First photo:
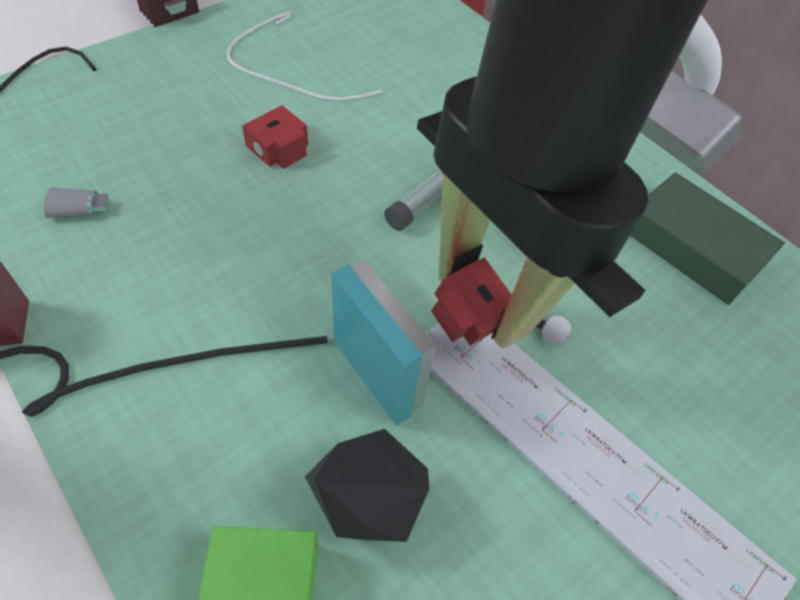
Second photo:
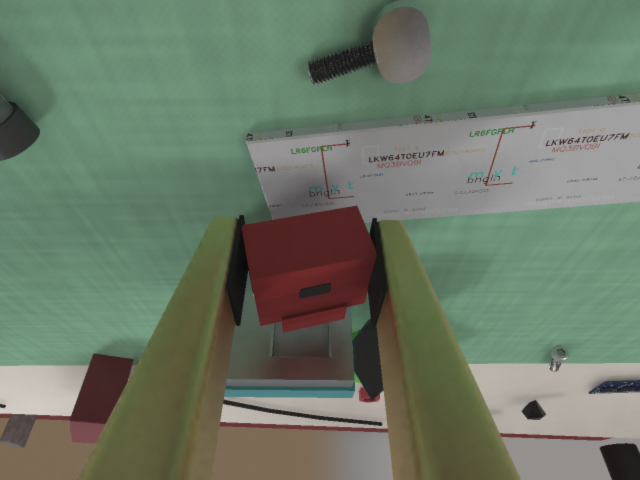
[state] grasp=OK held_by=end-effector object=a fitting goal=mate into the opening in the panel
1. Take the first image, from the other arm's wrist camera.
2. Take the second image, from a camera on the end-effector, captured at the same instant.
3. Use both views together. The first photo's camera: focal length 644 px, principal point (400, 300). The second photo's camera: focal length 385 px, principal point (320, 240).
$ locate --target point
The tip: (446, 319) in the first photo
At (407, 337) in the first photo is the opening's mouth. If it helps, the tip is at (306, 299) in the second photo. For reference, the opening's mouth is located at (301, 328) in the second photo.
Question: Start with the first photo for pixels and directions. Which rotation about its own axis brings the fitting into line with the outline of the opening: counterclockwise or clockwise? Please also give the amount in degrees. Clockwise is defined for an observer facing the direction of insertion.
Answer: Clockwise, 14°
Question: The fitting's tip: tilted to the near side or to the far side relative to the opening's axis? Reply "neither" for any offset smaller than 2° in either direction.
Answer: neither
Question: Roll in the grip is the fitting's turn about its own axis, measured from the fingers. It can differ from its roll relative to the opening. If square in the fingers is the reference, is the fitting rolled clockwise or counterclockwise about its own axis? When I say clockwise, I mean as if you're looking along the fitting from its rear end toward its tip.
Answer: Counterclockwise
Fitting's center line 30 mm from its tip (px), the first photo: (496, 290)
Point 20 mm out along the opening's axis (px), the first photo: (443, 316)
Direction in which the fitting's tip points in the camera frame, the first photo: [-0.81, 0.45, -0.37]
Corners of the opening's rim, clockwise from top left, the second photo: (275, 303), (328, 304), (329, 355), (271, 355)
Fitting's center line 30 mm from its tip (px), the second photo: (308, 241)
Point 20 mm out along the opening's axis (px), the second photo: (301, 301)
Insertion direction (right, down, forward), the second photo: [-0.04, 0.60, 0.80]
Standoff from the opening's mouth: 20.1 mm
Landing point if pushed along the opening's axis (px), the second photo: (306, 327)
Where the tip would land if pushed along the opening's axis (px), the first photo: (409, 340)
